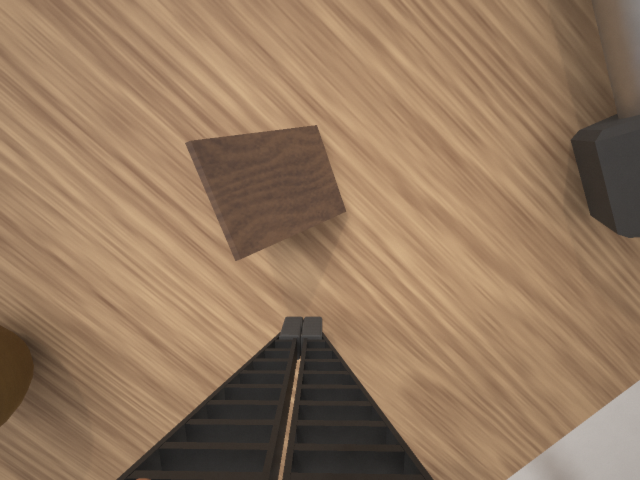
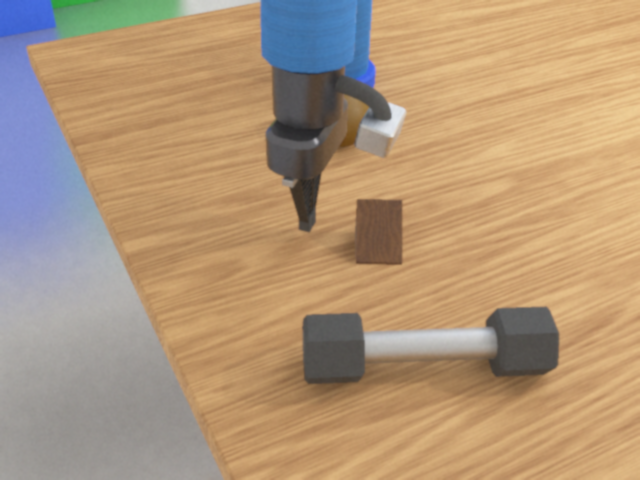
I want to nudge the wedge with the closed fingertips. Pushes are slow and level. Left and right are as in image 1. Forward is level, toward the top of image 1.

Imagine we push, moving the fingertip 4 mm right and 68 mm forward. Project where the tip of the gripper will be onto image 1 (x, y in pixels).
(310, 180)

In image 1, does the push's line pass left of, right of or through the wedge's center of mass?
Right of it

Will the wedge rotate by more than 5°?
Yes

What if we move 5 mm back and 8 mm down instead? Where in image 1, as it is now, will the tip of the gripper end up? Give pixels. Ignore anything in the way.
(305, 328)

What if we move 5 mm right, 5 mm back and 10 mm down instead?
(316, 326)

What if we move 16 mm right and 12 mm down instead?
(337, 315)
